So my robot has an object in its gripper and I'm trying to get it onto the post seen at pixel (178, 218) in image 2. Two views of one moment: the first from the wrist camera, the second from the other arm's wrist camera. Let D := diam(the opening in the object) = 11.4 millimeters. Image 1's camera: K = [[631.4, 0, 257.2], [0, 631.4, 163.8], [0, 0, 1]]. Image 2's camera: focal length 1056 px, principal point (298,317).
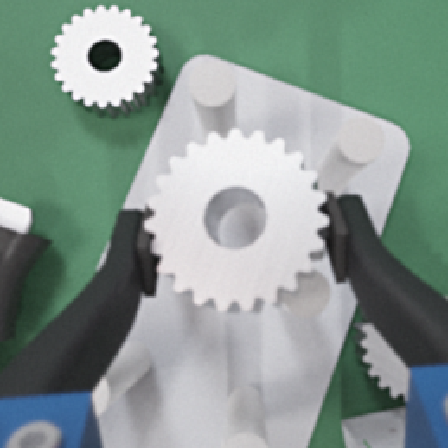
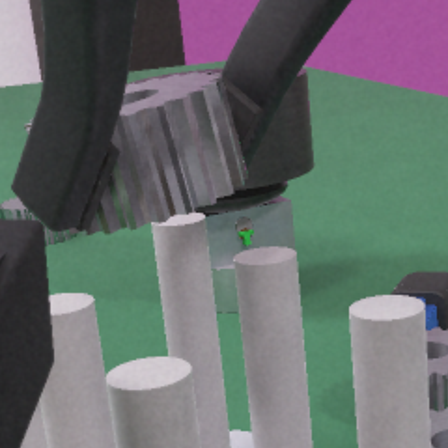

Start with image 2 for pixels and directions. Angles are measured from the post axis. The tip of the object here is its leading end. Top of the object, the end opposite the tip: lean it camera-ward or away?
Away
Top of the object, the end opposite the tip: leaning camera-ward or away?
Camera-ward
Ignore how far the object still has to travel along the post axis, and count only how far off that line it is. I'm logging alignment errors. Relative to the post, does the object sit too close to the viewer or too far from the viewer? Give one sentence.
It sits too close to the viewer.
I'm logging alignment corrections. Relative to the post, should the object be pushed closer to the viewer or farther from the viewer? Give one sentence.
It should be pushed farther from the viewer.
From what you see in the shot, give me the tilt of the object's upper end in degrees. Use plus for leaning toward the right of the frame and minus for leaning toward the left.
-9°
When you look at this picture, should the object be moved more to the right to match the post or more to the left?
right
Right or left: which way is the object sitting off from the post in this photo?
left
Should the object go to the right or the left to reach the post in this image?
The right
